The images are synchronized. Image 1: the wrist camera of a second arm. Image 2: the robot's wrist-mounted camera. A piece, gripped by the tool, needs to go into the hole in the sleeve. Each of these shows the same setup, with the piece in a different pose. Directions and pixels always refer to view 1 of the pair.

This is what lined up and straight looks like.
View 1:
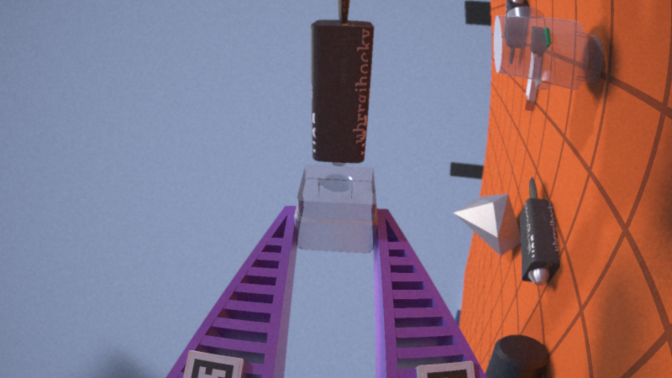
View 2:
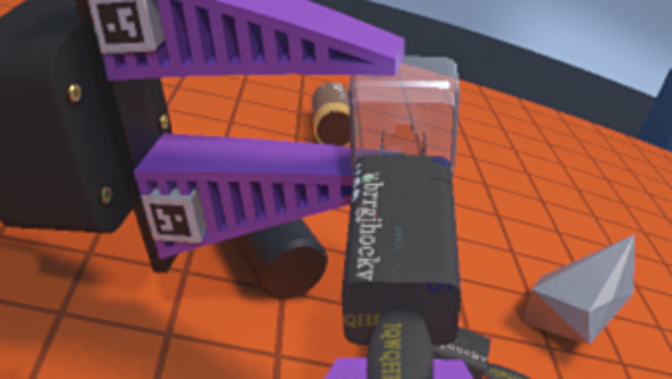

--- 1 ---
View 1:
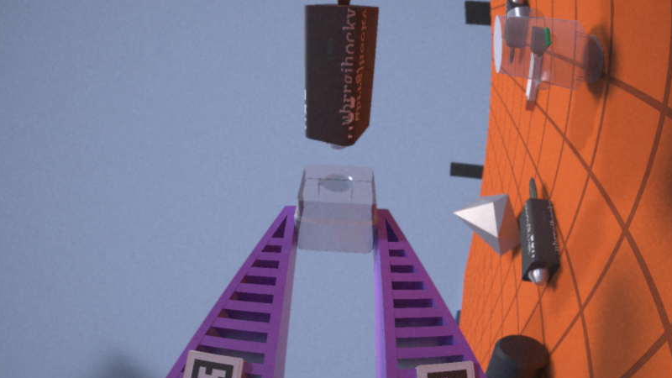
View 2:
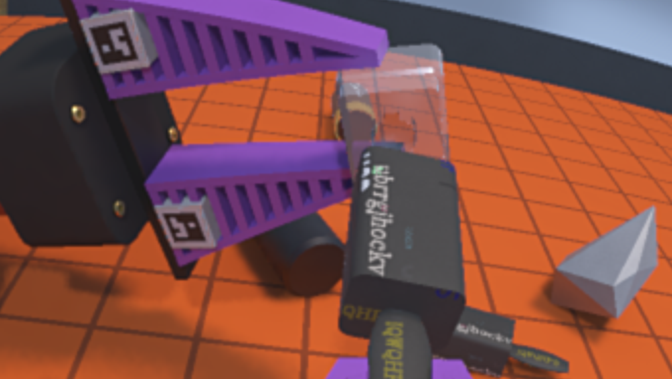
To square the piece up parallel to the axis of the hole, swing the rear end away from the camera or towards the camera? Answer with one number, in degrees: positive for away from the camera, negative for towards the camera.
0
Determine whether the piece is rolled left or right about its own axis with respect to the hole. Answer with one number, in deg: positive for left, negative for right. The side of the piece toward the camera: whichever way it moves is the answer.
20
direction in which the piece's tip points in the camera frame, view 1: [-0.02, 0.77, 0.64]

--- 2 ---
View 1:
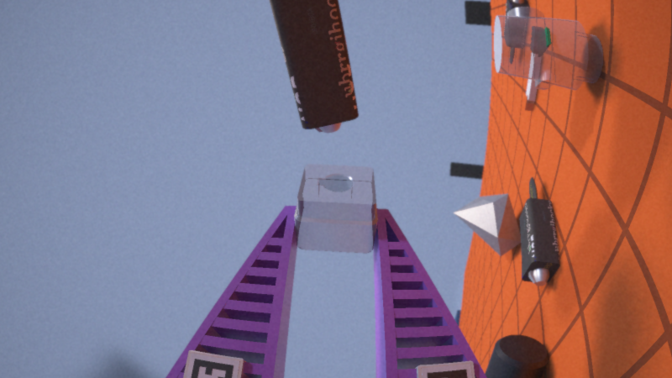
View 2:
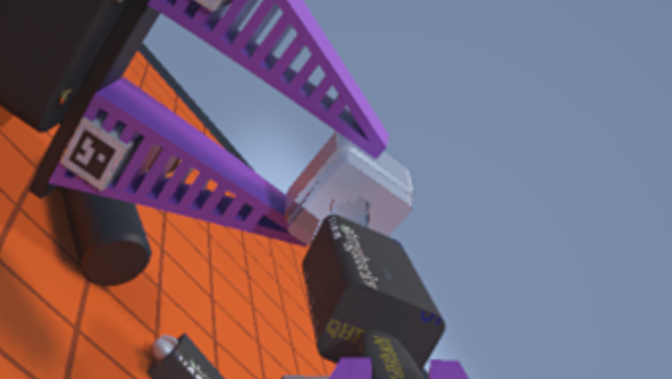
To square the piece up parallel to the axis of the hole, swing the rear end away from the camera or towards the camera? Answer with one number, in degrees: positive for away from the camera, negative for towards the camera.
1
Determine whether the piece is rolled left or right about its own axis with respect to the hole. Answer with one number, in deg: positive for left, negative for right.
-11
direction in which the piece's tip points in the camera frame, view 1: [0.19, 0.75, 0.64]

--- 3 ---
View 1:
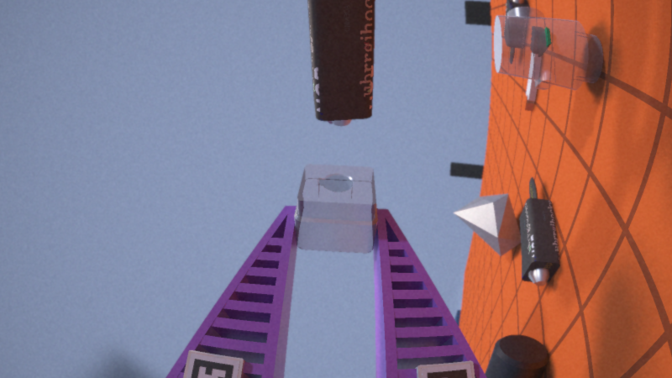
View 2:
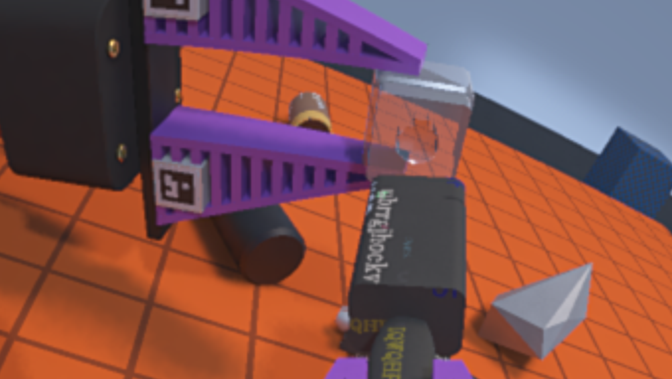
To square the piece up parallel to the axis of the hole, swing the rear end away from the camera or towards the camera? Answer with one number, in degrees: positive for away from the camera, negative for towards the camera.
4
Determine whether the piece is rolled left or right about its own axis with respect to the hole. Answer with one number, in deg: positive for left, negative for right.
-9
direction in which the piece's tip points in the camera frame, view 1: [0.04, 0.72, 0.69]

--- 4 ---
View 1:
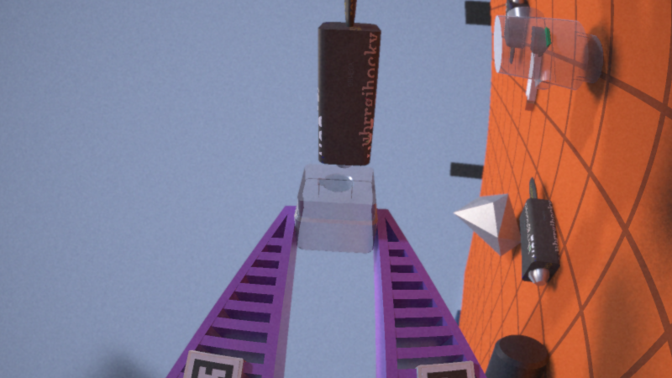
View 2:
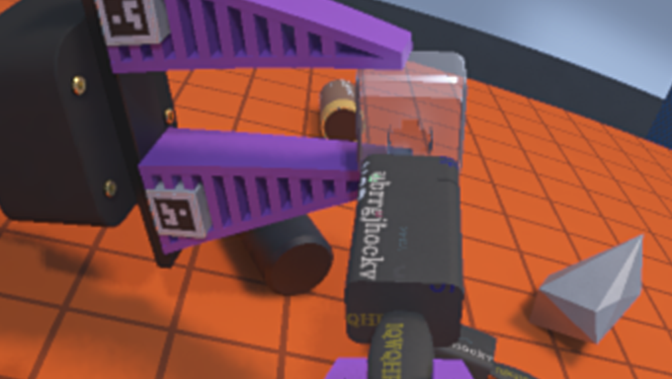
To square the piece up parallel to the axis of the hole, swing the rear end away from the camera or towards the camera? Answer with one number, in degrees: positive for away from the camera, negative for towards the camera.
1
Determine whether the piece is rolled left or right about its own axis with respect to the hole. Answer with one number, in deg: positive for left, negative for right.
0
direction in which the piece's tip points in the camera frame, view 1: [-0.01, 0.76, 0.65]

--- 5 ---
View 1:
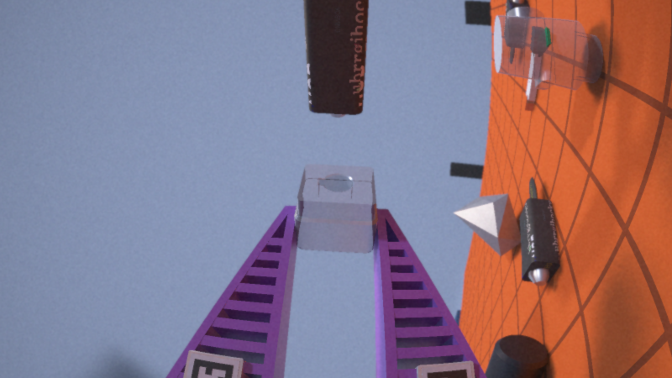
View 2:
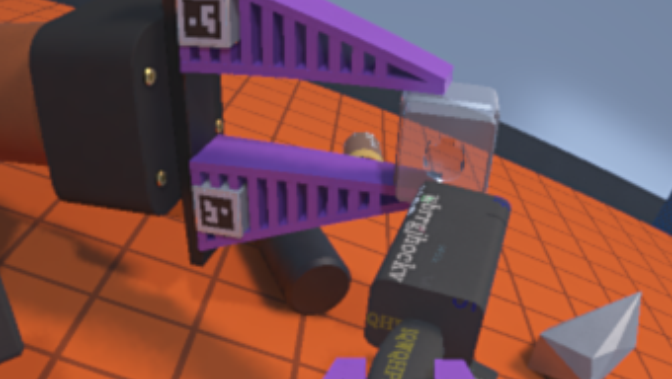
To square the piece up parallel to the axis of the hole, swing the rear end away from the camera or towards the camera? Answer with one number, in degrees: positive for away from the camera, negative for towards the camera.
10
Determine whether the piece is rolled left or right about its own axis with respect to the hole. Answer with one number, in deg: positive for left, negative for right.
2
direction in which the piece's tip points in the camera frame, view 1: [0.01, 0.65, 0.76]
